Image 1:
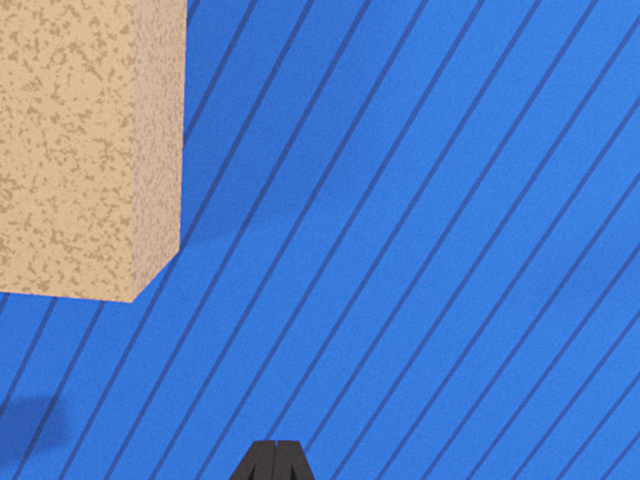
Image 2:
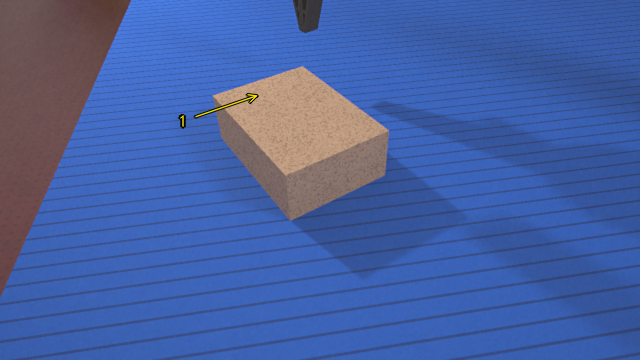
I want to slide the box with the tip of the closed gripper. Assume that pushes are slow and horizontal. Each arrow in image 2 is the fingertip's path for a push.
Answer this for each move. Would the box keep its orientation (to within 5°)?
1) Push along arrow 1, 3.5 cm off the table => No.
